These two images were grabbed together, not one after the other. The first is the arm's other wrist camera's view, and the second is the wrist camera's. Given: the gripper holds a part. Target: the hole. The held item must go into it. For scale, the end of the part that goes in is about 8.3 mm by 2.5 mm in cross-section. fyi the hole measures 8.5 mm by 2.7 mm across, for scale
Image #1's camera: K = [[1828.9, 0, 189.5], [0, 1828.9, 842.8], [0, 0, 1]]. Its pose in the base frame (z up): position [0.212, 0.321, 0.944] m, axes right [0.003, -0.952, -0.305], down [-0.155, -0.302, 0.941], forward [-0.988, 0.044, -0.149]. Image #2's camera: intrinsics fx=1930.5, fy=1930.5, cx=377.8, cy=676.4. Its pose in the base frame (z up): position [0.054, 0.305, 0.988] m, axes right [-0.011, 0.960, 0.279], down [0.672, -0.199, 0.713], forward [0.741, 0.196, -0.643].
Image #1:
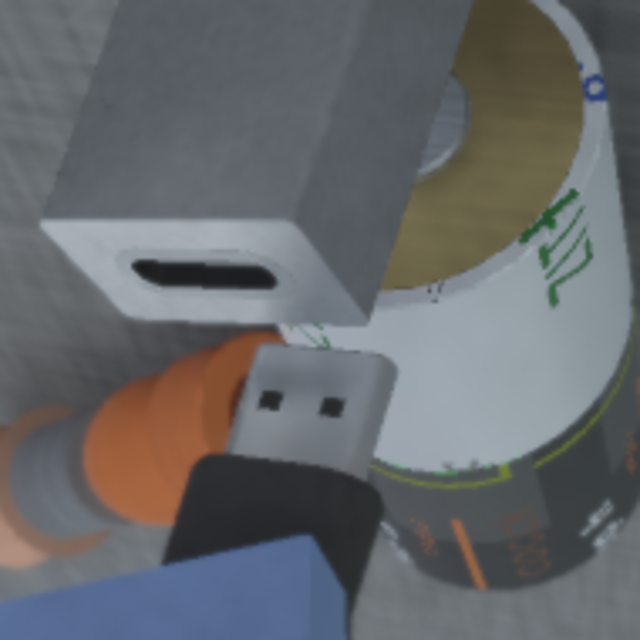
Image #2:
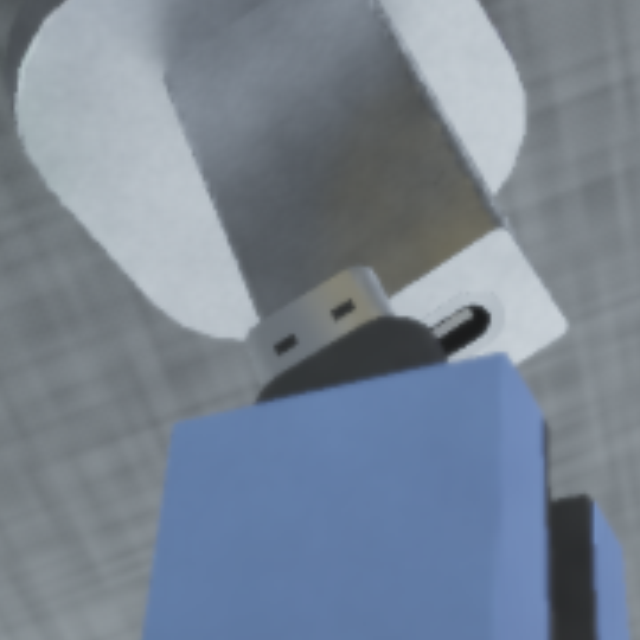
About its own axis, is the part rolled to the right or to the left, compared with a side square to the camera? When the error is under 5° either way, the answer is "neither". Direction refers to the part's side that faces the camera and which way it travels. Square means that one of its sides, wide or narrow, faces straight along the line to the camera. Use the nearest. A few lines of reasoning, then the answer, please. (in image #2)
Across its leading end, its midline runs from (247, 347) to (372, 271)
Square to the camera, that would run from (243, 340) to (376, 279)
So it's rolled about 8° to the left
Answer: Left
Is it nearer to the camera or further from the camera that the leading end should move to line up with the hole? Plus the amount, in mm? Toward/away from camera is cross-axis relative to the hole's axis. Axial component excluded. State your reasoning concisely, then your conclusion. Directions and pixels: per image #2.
Image #2: leading end at (309, 309), hole at (426, 350)
Image #1: leading end at (328, 356), hole at (203, 273)
Let g be the gap along the axis, d the offset away from image #2's camera, and s the offset to the right in image #2
s ≈ -5.1 mm
In image #2 it looks -4.9 mm out along the axis: 0.67 g + 0.75 d + 0.02 s = -4.9
In image #1 it looks 1.7 mm out along the axis: 0.91 g - 0.37 d + 0.2 s = 1.7
Solving: g = 0.3 mm, d = -6.7 mm
Answer: Further, 6.7 mm
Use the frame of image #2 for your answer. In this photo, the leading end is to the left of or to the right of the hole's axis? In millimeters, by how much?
Left, 5.1 mm
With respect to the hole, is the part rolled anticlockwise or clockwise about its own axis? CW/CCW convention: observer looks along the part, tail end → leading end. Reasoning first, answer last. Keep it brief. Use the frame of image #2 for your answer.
Across its leading end, its midline runs from (247, 347) to (372, 271)
Matched to the hole, that would run from (250, 350) to (370, 268)
So it's rolled about 4° clockwise
Answer: Clockwise
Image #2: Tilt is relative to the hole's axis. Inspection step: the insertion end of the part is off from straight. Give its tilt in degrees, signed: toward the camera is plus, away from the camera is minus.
-3°
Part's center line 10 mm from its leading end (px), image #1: (273, 532)
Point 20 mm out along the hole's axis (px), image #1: (80, 638)
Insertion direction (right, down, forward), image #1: [0.30, -0.94, 0.15]
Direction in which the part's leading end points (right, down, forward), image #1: [0.30, -0.95, 0.10]
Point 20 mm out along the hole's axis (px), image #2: (540, 583)
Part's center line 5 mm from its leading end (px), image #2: (332, 360)
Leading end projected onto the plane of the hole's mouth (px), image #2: (308, 307)
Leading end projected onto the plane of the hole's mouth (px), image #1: (330, 351)
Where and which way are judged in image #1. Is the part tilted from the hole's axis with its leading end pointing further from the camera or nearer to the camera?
Nearer
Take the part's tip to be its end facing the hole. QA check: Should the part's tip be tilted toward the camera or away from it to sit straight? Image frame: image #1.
The tip should be tilted 3° away from the camera.
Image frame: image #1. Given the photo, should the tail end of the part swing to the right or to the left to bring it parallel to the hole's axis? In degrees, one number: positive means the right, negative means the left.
-1
